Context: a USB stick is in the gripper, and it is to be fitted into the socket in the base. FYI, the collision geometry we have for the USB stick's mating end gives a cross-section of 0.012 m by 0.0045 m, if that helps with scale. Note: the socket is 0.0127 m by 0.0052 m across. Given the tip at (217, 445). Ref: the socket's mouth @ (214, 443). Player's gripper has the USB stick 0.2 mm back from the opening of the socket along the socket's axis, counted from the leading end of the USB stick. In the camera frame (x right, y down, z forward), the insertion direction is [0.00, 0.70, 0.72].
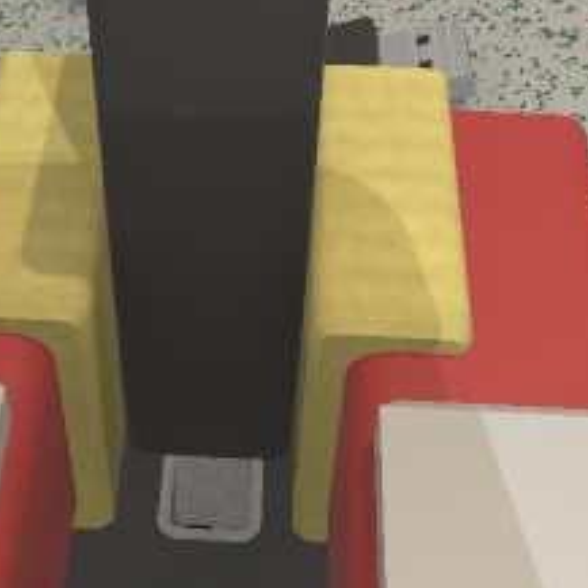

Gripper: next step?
It's lined up and straight, so push it straight in.
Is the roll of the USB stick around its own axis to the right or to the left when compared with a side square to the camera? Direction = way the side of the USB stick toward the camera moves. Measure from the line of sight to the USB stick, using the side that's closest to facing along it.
Left
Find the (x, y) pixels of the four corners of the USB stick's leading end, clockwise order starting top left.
(190, 370), (254, 373), (247, 529), (176, 525)
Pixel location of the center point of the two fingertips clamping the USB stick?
(221, 181)
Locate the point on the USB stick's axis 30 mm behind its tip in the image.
(218, 120)
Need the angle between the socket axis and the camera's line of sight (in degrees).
32.0 deg
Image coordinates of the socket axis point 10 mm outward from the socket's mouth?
(214, 355)
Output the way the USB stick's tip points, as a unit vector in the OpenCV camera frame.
[0.00, 0.70, 0.72]
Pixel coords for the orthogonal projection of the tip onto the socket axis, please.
(214, 442)
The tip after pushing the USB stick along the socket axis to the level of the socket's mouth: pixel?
(217, 446)
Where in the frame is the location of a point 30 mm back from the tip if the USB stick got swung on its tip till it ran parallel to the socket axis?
(218, 120)
